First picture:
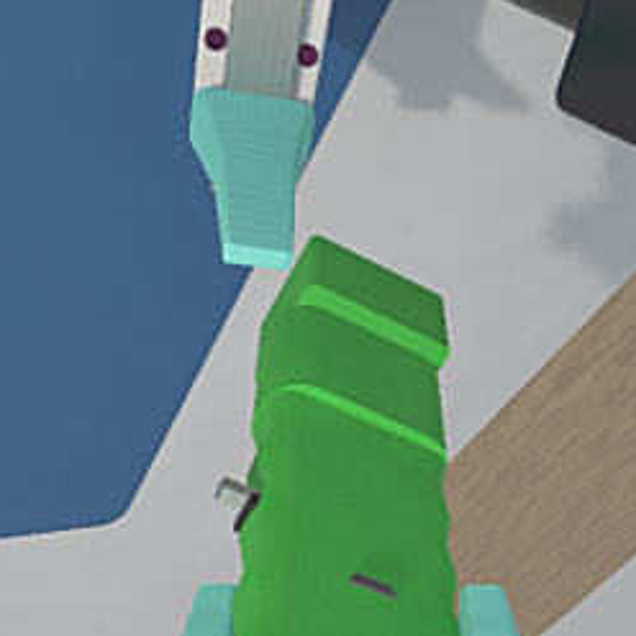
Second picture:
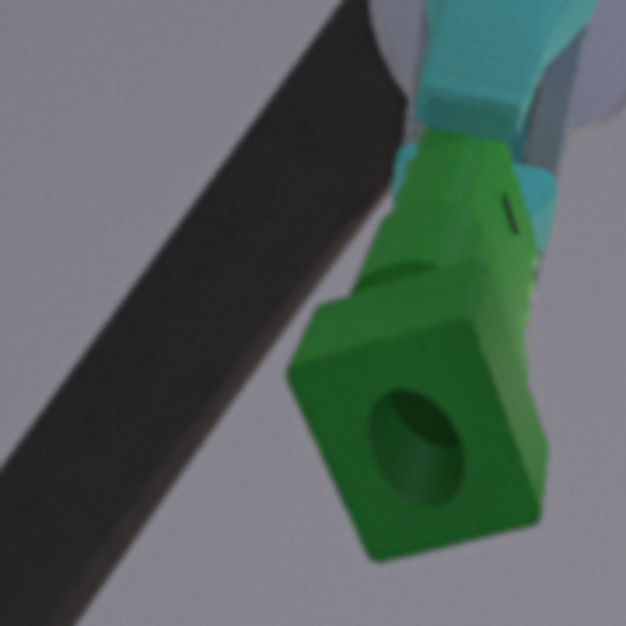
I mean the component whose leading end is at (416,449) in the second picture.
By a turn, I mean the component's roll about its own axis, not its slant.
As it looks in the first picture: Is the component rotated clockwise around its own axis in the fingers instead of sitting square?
yes
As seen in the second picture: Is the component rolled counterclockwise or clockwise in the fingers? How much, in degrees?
counterclockwise, 29°
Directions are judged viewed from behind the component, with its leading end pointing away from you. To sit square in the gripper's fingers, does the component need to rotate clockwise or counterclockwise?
counterclockwise
